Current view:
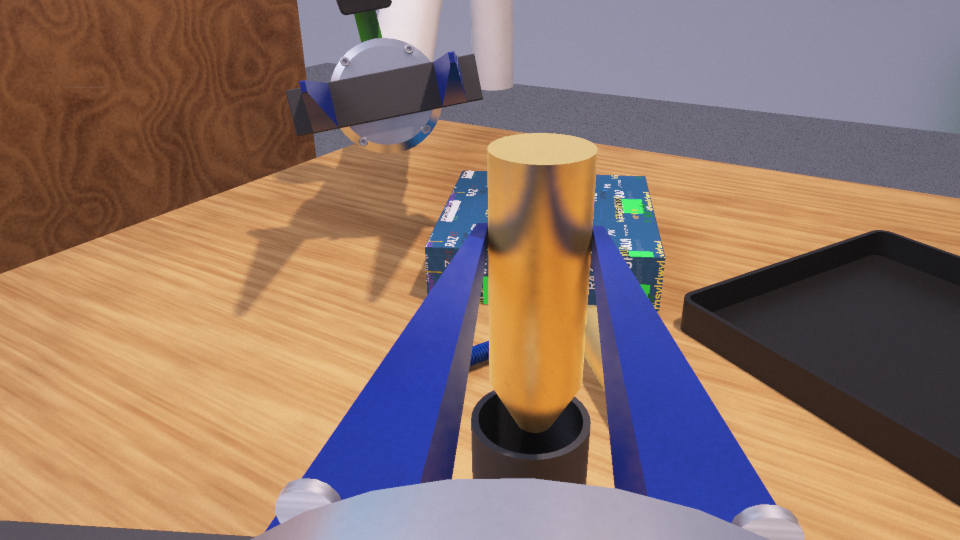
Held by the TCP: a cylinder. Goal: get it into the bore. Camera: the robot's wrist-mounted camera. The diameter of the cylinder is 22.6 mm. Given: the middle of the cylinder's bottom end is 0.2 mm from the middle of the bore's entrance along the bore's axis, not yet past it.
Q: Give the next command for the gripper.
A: It's lined up and straight, so guide it straight in.
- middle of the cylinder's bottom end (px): [534, 421]
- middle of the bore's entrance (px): [530, 418]
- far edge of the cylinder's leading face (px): [534, 410]
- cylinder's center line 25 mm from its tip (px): [536, 336]
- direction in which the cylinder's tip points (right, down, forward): [0.01, 0.90, 0.44]
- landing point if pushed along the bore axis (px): [534, 421]
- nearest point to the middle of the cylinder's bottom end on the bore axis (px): [530, 417]
